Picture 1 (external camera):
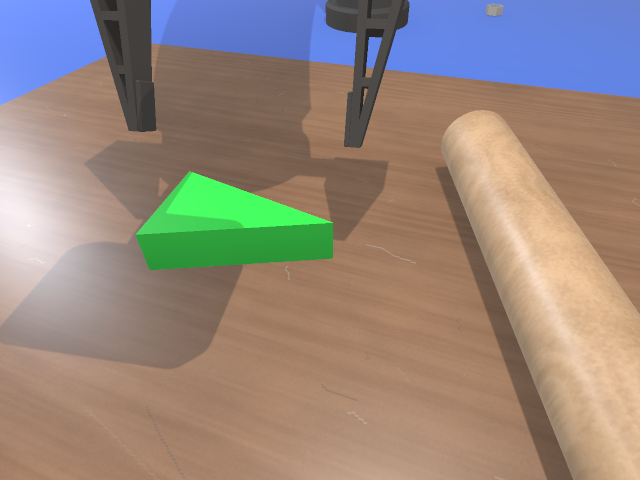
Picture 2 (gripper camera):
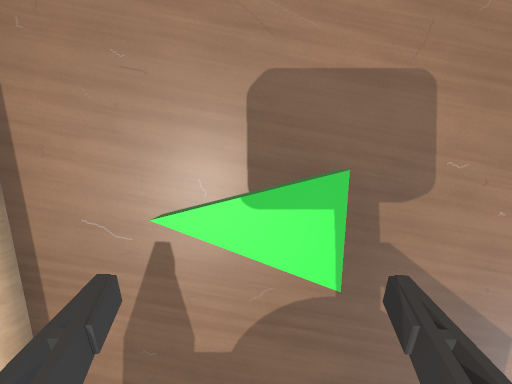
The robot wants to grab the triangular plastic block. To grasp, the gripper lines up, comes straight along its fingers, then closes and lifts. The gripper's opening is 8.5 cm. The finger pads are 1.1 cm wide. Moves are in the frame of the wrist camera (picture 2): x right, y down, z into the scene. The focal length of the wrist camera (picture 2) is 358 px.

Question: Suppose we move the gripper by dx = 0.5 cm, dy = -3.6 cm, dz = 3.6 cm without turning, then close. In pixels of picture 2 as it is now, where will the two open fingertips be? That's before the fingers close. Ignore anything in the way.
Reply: [164, 178] and [366, 179]

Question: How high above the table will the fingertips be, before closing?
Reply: 0.8 cm

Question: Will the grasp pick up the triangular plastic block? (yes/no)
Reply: no
